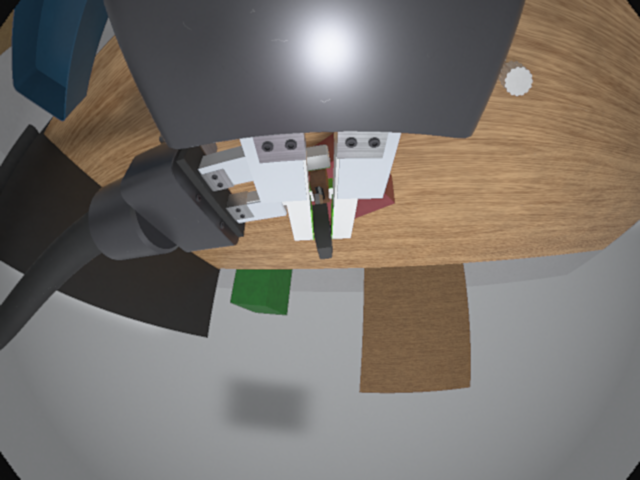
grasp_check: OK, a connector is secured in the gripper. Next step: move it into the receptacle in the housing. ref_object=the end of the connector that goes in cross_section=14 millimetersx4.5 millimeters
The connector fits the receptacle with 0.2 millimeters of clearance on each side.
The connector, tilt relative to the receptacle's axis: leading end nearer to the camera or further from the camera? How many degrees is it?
1 degree further
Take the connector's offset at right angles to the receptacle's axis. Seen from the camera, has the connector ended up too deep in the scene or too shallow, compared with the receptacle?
Too deep
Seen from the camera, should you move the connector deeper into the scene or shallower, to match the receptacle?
Shallower
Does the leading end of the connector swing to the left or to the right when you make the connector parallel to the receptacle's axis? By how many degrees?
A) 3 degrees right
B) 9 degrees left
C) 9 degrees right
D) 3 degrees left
A
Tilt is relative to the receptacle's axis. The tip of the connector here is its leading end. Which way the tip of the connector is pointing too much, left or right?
It points too much to the left.
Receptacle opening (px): (320, 194)
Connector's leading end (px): (319, 200)
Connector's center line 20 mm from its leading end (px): (322, 227)
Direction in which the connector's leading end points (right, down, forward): [-0.10, -0.86, 0.49]
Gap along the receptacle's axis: 3 mm
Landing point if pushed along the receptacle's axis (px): (319, 196)
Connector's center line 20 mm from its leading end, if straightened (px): (320, 228)
